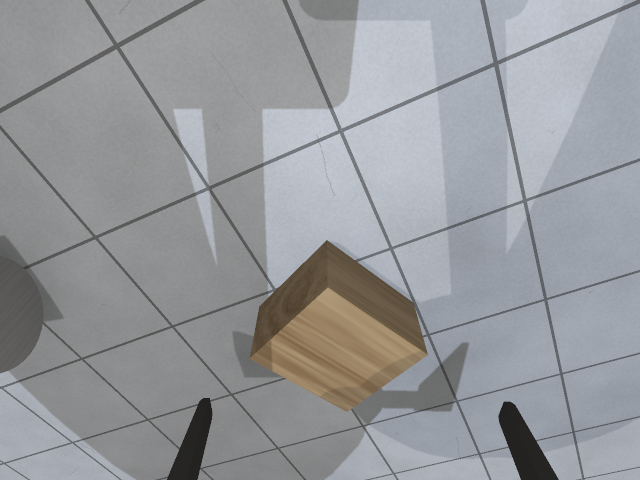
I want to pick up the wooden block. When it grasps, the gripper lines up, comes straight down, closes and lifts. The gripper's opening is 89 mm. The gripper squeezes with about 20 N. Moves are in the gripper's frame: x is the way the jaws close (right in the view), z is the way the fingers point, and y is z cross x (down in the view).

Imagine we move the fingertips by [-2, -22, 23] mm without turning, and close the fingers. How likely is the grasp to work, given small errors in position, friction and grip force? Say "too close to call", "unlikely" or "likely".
too close to call

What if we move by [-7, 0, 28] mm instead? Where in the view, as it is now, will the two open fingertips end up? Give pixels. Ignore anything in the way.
[208, 338] and [453, 341]

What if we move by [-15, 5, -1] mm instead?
[165, 418] and [451, 421]

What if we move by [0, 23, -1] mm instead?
[218, 452] and [485, 455]

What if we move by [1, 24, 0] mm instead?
[224, 451] and [487, 454]
